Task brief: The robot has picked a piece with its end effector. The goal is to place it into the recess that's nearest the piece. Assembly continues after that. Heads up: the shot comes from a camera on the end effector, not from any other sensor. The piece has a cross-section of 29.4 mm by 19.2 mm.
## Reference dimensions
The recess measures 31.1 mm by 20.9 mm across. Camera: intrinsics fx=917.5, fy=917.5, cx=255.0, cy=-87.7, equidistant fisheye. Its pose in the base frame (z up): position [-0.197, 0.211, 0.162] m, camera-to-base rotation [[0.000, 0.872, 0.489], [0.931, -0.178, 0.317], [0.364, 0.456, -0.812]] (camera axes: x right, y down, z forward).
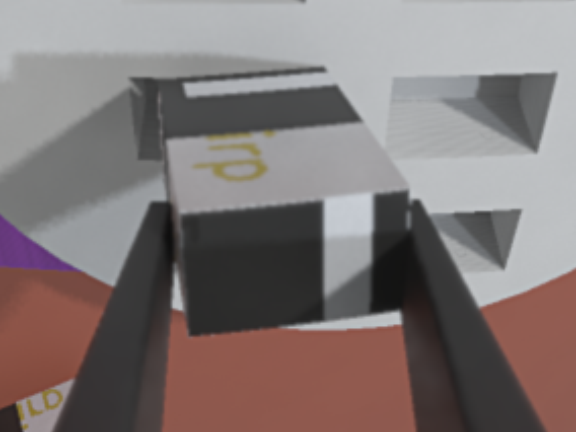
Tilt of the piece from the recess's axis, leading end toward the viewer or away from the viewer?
away

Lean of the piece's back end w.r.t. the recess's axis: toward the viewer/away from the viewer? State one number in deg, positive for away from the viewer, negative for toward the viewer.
-20

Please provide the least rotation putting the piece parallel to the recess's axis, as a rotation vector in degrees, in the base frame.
[9, 18, 7]

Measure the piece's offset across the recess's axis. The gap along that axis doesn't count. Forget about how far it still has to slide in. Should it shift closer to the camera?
No

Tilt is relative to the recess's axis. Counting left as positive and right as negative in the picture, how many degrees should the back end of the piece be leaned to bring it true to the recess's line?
8°

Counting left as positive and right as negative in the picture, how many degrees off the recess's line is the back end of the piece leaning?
-8°

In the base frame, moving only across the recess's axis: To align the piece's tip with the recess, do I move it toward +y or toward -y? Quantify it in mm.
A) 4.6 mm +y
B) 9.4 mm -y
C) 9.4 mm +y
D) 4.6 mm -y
D

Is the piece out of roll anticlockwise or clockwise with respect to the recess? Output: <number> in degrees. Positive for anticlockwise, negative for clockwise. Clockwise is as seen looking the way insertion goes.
0

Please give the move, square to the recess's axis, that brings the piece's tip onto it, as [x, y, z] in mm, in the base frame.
[4.7, -4.6, -1.8]
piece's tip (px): (243, 123)
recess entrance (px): (216, 121)
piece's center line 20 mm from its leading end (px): (261, 171)
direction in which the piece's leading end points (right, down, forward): [-0.16, -0.16, 0.97]
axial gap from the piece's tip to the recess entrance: 5.6 mm
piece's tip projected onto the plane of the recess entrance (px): (243, 102)
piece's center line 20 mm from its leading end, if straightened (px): (241, 206)
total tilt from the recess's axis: 22°
